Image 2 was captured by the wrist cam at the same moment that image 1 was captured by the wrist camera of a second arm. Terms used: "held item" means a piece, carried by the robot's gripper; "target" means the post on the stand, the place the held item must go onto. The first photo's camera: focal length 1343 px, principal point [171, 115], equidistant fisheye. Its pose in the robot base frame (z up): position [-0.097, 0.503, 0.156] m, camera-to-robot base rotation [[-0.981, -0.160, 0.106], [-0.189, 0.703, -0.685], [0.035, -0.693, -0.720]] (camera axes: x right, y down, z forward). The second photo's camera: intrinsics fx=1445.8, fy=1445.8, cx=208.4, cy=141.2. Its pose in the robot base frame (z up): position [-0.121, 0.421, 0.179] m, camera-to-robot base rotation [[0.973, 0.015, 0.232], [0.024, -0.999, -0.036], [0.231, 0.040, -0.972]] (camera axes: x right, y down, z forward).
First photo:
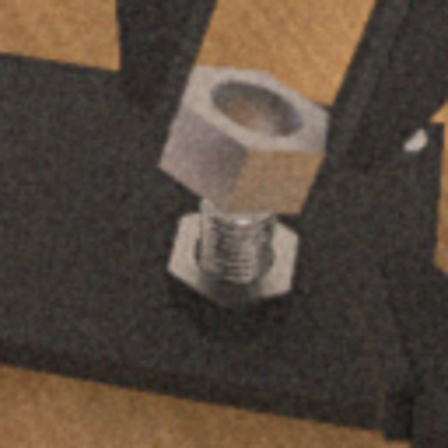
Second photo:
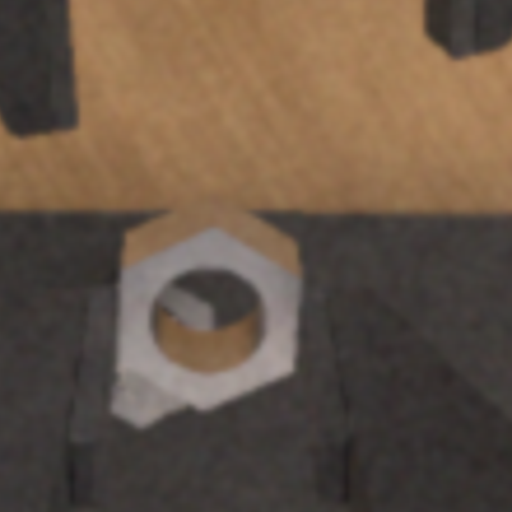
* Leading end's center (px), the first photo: [232, 171]
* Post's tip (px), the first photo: [241, 193]
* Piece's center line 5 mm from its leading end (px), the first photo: [246, 134]
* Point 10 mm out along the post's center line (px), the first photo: [247, 139]
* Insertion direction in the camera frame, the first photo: [-0.04, 0.69, 0.72]
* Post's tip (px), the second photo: [164, 369]
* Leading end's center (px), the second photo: [208, 280]
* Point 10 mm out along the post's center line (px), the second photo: [184, 388]
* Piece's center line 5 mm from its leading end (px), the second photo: [208, 303]
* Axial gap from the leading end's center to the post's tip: 17.2 mm
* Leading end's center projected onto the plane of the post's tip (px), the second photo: [171, 258]
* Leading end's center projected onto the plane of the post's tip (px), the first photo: [222, 265]
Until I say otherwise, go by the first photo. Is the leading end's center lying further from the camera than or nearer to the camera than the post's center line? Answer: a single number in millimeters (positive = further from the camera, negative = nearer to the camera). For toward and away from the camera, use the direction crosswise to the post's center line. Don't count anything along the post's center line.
-11.8
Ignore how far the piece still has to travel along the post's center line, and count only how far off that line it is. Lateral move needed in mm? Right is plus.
1.4 mm
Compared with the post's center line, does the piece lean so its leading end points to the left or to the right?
Left
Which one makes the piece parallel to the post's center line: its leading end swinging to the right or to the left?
Right
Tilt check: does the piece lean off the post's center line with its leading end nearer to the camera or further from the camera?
Nearer
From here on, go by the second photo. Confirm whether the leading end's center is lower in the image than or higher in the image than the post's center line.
Higher
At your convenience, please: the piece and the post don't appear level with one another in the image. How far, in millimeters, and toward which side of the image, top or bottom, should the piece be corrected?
Toward the bottom, 11.9 mm
